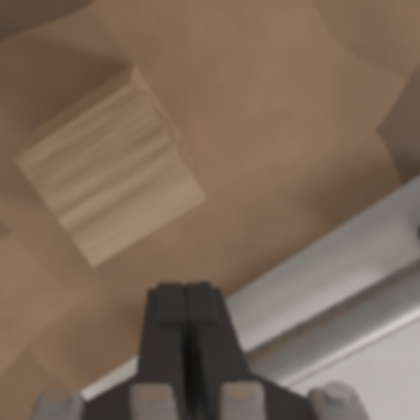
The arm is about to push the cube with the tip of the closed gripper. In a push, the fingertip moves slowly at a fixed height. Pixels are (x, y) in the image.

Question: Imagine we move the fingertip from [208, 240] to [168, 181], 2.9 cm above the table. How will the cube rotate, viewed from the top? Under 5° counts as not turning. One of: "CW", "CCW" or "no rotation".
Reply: CCW
